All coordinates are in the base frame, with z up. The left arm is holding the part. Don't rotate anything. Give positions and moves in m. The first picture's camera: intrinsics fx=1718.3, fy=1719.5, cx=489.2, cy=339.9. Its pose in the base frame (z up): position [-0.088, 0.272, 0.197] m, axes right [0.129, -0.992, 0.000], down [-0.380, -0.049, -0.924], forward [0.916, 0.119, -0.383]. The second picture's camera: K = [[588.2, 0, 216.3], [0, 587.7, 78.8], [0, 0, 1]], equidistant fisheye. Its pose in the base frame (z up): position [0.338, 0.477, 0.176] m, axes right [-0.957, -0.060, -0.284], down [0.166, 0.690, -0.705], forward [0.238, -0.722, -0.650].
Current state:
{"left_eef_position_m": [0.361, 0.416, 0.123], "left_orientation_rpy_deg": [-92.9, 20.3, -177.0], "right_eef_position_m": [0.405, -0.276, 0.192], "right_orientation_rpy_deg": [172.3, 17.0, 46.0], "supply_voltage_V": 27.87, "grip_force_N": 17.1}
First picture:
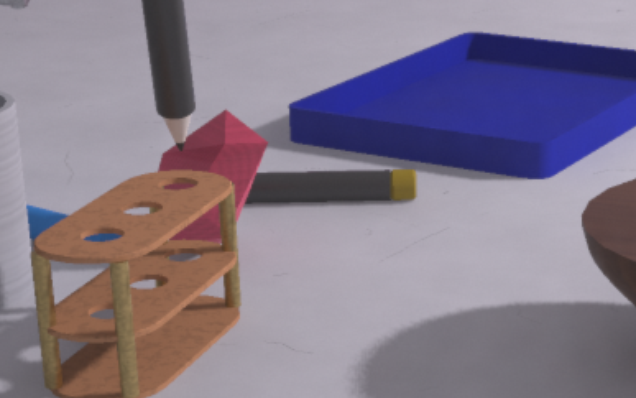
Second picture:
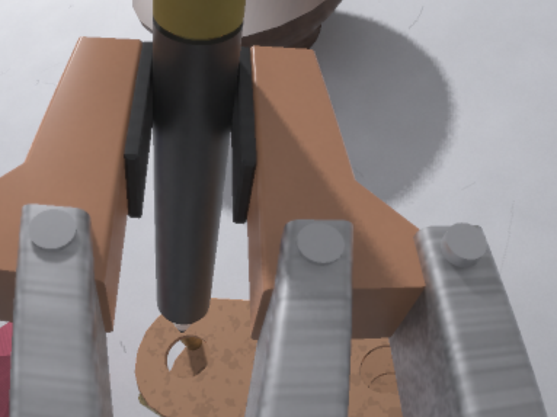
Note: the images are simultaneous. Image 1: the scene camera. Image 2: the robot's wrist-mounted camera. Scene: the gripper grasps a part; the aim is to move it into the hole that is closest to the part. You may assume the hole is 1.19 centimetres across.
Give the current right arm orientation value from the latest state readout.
[172.3, 17.0, 46.0]

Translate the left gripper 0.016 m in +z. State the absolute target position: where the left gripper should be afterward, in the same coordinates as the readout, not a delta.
[0.361, 0.416, 0.139]
